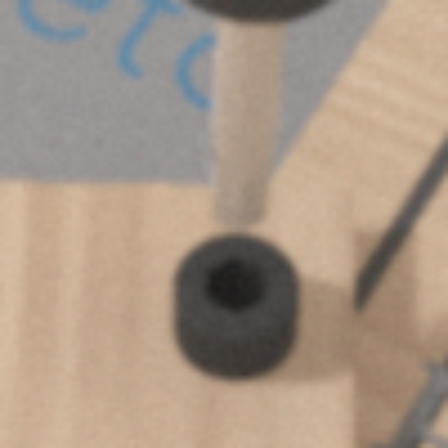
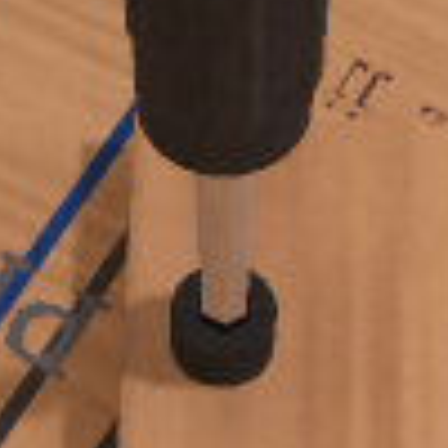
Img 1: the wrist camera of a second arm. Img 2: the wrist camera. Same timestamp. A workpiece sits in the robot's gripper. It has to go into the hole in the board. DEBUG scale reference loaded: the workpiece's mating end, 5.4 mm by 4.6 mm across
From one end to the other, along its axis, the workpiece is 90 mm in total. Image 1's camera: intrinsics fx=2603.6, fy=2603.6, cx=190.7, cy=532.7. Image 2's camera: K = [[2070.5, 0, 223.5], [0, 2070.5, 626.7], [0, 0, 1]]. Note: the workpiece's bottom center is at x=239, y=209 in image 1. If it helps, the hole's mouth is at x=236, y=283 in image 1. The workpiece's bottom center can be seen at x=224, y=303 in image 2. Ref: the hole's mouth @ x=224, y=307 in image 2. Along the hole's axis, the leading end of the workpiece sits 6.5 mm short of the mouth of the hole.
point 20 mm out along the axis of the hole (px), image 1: x=239, y=148
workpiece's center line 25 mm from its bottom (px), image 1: x=251, y=22
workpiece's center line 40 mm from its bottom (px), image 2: x=224, y=59
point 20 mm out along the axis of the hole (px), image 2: x=230, y=199
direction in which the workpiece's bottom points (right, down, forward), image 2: [0.00, 0.37, 0.93]
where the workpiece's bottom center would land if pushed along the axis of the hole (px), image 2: x=222, y=335
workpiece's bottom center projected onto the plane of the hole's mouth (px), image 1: x=238, y=251
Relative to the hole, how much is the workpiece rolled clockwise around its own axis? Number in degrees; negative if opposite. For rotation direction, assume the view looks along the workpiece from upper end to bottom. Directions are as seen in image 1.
-1
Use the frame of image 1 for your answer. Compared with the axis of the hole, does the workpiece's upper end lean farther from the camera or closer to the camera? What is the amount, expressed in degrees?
farther, 1°
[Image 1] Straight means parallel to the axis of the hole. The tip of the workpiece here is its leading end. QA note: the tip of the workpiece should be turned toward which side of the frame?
Right
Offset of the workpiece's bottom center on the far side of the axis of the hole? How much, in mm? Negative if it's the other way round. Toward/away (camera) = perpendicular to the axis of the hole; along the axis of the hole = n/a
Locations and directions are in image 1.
3
